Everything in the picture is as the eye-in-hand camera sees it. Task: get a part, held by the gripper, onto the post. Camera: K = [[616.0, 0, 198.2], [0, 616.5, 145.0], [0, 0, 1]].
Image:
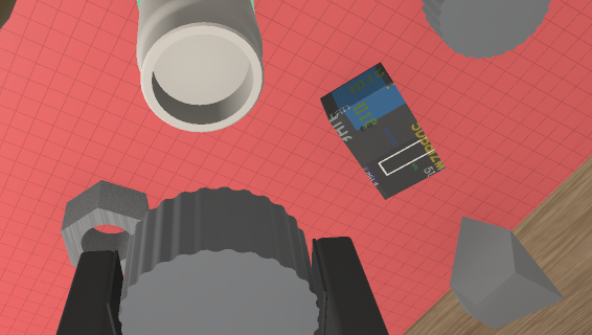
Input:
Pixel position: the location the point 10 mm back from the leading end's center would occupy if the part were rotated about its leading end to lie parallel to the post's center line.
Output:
(220, 289)

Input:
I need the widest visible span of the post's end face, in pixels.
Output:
119

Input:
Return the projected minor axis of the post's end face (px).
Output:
105

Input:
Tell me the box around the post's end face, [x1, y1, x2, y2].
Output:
[143, 25, 262, 131]

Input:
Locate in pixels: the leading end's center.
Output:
(217, 257)

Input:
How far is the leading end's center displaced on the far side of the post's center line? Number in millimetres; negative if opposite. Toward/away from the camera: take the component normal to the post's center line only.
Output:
20.1

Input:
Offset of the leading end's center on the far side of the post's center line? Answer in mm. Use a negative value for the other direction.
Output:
20.1

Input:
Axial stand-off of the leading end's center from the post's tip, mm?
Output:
47.4 mm

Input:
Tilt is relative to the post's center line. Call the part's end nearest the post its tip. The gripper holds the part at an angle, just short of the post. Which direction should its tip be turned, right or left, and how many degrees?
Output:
Left, 2.6 degrees

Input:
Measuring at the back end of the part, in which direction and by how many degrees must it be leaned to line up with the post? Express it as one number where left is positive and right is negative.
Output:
-2.6°

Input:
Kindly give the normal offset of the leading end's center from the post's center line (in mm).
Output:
20.1
